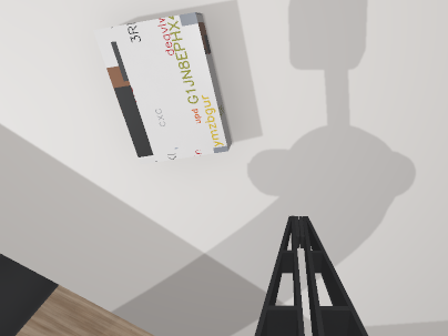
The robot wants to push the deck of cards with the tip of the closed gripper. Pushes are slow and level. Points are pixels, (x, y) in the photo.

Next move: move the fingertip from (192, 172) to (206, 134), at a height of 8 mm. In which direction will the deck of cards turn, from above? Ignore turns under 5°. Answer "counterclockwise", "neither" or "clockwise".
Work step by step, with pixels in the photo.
In the photo, it goes mostly up.
The center of mass is at (169, 92).
The push's line passes right of the center of mass.
Pushing up, right of the center of mass, turns it counterclockwise.
Answer: counterclockwise
